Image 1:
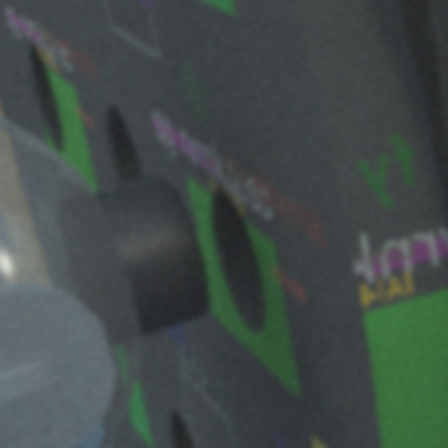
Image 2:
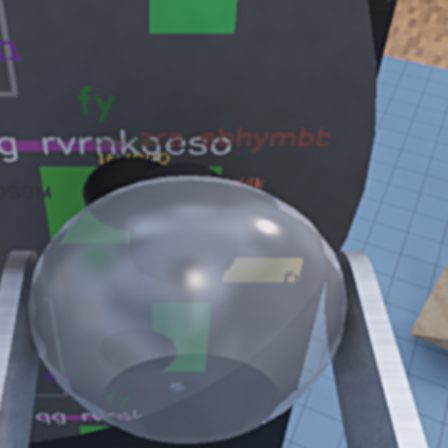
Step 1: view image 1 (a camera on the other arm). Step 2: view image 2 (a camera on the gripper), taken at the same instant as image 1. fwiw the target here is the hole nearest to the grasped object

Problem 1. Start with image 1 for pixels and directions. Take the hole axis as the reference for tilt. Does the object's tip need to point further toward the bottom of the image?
Yes
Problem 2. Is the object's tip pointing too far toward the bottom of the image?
No
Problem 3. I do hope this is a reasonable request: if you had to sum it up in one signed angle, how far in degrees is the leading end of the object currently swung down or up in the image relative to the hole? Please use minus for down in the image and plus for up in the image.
+2°
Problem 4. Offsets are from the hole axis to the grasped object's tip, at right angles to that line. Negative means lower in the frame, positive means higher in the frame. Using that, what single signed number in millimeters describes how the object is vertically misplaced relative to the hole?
+4.2 mm
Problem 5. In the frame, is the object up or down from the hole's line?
It's up from the line in the frame.
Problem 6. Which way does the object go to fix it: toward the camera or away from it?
Away from the camera, 13.1 mm.
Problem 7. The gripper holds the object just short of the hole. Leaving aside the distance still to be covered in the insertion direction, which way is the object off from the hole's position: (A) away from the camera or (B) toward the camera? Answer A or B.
B
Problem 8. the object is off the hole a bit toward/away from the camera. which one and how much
toward, 13.1 mm
